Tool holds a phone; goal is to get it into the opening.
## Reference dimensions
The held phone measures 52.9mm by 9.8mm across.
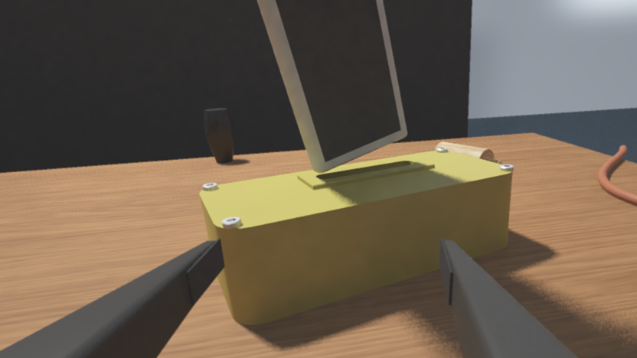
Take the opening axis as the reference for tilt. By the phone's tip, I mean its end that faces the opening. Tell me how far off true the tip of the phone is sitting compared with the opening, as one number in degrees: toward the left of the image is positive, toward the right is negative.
-10°

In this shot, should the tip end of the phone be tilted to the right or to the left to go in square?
It should be tilted to the left.

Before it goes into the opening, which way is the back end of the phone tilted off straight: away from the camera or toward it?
The back end is tilted 10° toward the camera.

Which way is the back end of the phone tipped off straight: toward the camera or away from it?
The back end is tipped toward the camera.

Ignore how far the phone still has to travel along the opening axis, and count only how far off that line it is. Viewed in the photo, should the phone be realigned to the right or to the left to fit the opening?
Right

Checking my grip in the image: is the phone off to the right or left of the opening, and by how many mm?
Left, 2.3 mm

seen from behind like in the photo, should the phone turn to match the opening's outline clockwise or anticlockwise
clockwise
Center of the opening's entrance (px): (367, 169)
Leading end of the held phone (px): (362, 152)
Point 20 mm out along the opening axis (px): (365, 128)
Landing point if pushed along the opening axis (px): (363, 168)
